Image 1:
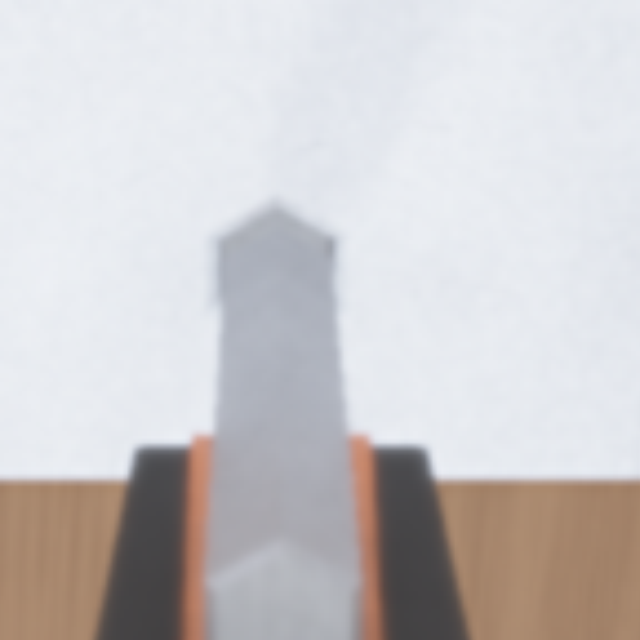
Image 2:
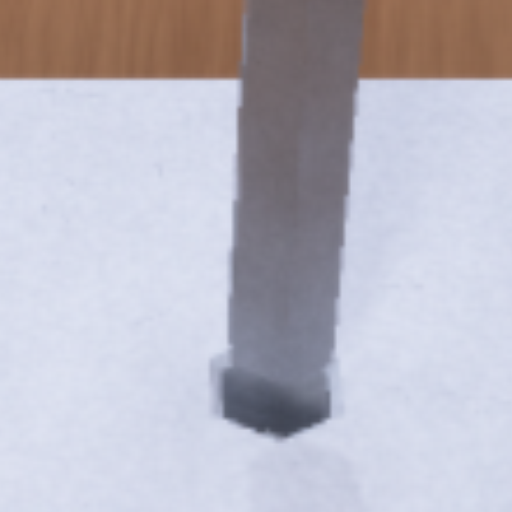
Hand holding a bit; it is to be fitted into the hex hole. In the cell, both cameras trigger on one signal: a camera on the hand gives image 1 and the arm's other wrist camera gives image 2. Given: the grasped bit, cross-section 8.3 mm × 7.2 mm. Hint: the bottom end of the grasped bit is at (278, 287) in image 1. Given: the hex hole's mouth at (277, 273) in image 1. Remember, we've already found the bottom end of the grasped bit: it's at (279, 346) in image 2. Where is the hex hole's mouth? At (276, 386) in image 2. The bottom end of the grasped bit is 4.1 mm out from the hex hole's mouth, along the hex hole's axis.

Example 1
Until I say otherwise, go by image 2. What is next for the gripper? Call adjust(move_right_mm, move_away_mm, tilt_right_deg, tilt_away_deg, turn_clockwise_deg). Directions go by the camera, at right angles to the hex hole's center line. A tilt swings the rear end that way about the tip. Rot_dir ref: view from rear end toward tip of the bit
adjust(0.0, -0.1, 0, 0, 0)
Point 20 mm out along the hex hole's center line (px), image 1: (278, 352)
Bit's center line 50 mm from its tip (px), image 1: (281, 532)
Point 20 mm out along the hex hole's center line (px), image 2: (290, 184)
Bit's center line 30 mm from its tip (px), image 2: (302, 22)
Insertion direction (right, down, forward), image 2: [0.00, 0.75, 0.66]
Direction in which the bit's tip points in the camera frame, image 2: [0.00, 0.75, 0.67]
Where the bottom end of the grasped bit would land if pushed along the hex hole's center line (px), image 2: (276, 385)
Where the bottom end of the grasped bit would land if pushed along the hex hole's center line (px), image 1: (278, 272)
